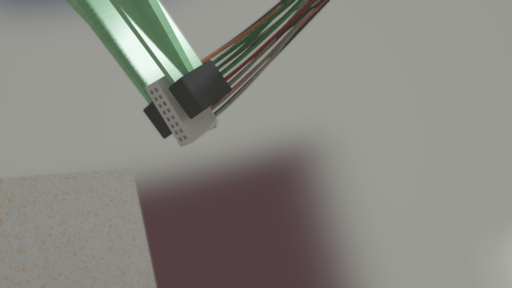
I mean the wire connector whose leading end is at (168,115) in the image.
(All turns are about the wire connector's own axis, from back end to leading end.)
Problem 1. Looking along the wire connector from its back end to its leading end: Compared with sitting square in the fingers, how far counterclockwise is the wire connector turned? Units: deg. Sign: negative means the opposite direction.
8
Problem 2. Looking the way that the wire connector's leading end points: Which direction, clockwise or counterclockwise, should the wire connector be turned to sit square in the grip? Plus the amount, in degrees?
Clockwise, 8 deg
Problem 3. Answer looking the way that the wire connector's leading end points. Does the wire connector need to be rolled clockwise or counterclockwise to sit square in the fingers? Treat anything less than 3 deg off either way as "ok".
Clockwise
